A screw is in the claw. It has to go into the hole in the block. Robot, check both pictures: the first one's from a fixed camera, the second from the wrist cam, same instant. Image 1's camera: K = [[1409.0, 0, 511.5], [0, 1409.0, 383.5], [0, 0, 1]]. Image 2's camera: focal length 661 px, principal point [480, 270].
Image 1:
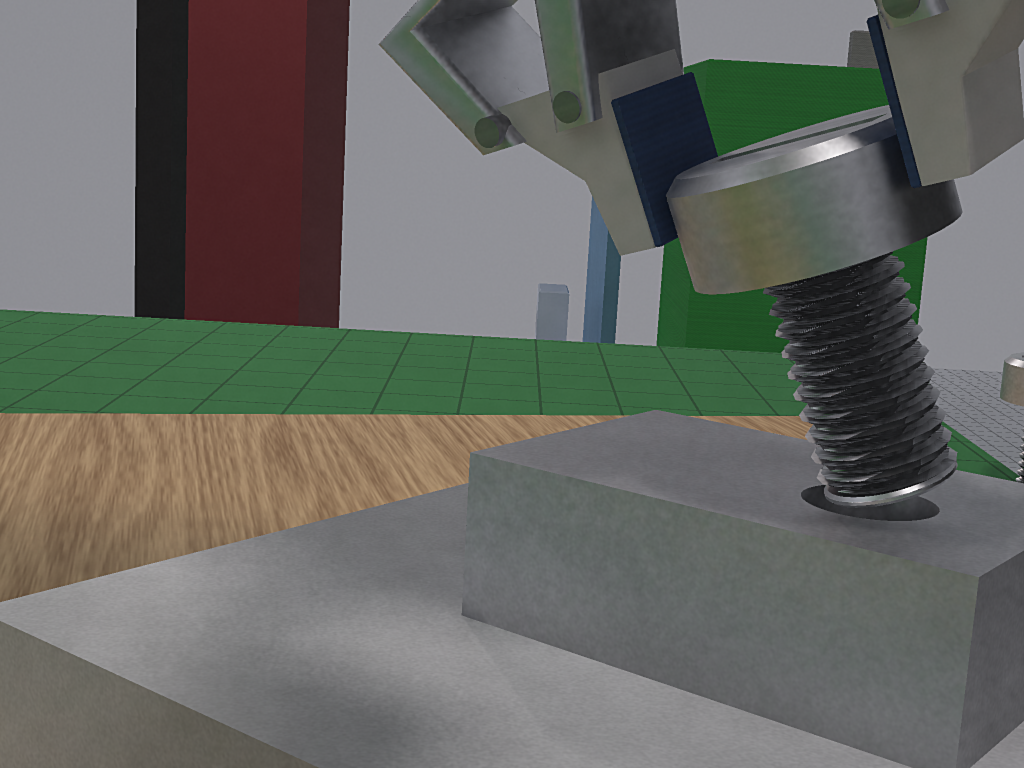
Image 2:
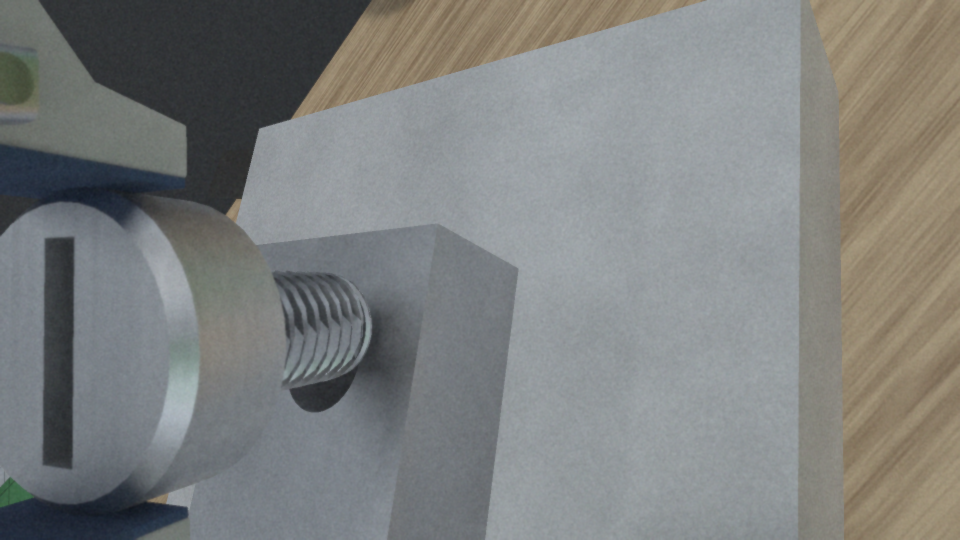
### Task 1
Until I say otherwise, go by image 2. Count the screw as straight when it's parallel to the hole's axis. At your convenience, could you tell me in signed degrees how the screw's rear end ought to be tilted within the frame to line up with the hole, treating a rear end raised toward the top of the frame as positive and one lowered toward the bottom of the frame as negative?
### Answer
+14°
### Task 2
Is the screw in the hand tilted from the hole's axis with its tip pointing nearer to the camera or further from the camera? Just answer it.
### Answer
Further
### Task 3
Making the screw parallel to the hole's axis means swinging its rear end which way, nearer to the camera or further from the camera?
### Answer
Further
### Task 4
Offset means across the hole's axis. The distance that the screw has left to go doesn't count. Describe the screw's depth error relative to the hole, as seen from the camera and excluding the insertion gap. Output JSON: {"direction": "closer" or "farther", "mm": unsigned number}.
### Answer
{"direction": "closer", "mm": 5.0}
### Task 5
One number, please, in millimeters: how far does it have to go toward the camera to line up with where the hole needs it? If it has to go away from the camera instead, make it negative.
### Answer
-5.0 mm
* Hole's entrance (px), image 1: [869, 501]
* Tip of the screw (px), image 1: [891, 482]
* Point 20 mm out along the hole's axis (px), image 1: [883, 371]
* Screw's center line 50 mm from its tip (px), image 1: [796, 150]
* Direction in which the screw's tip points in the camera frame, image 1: [0.31, 0.93, 0.18]
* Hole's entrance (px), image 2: [322, 359]
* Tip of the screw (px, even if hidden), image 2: [328, 325]
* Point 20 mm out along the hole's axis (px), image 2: [234, 336]
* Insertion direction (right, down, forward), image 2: [0.57, 0.29, 0.76]
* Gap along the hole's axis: 5.2 mm
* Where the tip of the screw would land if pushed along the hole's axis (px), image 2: [349, 331]
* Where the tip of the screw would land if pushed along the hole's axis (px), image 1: [887, 516]
